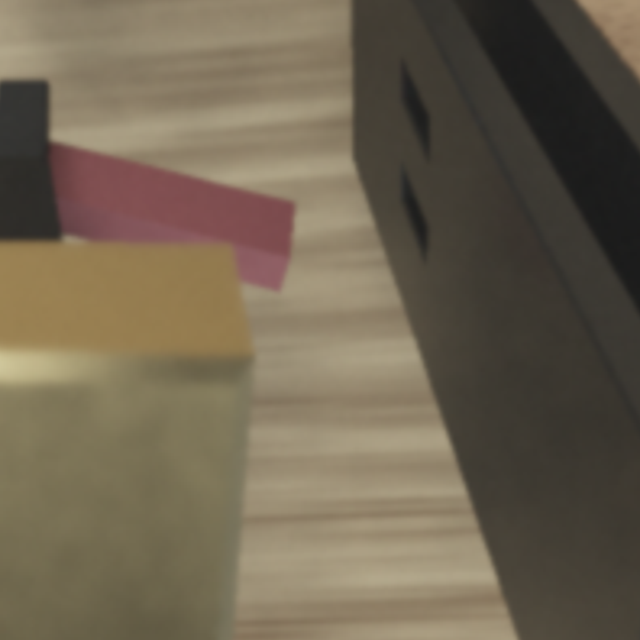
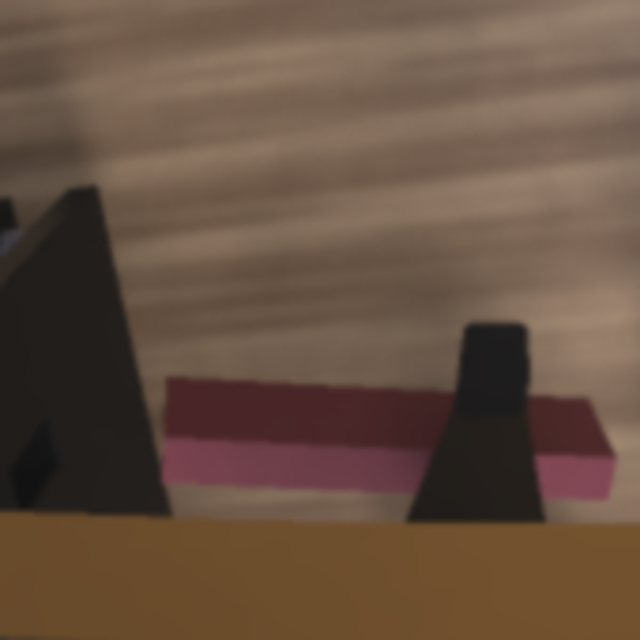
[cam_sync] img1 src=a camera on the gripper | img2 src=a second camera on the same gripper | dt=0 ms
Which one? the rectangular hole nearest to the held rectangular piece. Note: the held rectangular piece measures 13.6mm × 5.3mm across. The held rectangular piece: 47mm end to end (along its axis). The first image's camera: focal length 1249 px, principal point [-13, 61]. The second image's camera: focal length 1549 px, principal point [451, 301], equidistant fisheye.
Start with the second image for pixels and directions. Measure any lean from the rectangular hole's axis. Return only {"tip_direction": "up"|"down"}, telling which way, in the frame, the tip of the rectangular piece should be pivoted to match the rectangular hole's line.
{"tip_direction": "down"}

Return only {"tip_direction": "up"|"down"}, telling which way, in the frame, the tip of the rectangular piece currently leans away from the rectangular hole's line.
{"tip_direction": "up"}

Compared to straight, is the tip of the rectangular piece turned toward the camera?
Yes

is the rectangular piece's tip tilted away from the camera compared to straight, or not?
no

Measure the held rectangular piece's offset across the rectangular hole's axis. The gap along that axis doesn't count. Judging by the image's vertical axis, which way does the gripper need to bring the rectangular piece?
Down

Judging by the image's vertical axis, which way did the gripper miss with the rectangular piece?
Up

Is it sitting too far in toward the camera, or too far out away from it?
Too far in toward the camera
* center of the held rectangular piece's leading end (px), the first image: [288, 246]
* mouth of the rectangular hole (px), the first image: [413, 211]
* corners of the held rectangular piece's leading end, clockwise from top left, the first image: [296, 202], [290, 258], [280, 292], [287, 235]
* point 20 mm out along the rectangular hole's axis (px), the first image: [252, 224]
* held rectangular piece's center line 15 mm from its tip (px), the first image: [173, 216]
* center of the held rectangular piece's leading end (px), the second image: [164, 428]
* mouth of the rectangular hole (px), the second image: [36, 467]
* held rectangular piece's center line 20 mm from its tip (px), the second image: [352, 437]
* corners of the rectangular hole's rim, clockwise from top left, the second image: [49, 417], [60, 462], [24, 520], [10, 473]
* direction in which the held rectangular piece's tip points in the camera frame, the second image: [-0.98, -0.06, -0.19]
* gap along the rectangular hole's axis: 15.6 mm
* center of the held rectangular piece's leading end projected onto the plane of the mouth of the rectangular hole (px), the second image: [27, 440]
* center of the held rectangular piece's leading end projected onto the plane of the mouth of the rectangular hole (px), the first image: [413, 236]

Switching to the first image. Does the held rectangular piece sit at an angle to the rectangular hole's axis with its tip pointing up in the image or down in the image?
down

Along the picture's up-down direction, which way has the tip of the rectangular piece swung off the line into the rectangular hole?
Downward

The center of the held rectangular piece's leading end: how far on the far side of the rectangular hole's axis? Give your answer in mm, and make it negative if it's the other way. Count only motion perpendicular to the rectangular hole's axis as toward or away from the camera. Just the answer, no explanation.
1.7

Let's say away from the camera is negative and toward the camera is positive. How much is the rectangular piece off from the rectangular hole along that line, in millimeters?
-1.7 mm
